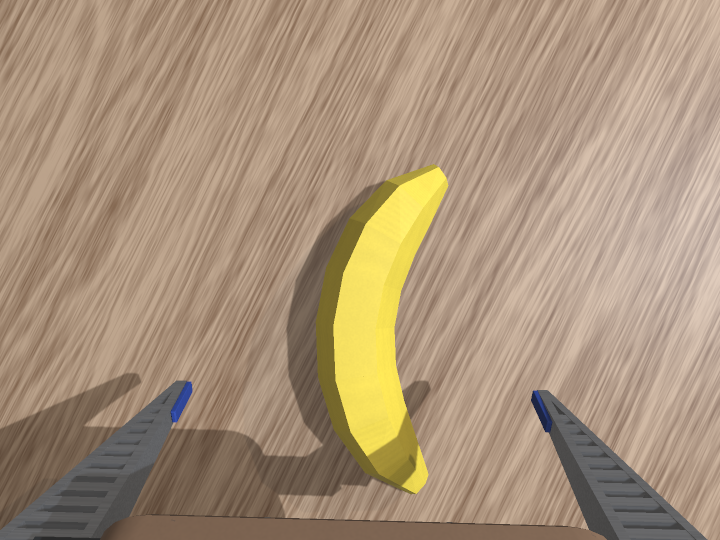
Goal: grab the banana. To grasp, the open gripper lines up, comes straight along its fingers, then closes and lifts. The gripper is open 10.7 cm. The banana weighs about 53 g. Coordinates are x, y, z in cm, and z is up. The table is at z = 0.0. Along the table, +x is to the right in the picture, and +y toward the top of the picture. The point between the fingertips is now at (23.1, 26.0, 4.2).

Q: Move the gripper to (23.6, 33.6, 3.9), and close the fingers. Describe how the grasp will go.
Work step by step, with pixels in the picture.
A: Open fingertips: (212, 149) and (542, 157)
Their height above the table: 3.9 cm
Way in: clear.
Between the pads: nothing. They close 3.2 cm to the side of it.
Answer: The fingers miss it, and close on air.

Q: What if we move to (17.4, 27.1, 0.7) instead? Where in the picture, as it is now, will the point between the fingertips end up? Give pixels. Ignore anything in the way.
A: (213, 342)

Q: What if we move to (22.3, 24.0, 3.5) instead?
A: (337, 448)

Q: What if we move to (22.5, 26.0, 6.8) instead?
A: (337, 410)

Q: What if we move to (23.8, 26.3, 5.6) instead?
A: (384, 392)

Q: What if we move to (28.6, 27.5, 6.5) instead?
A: (563, 355)

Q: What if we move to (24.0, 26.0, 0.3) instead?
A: (385, 369)

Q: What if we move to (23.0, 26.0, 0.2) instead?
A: (359, 369)
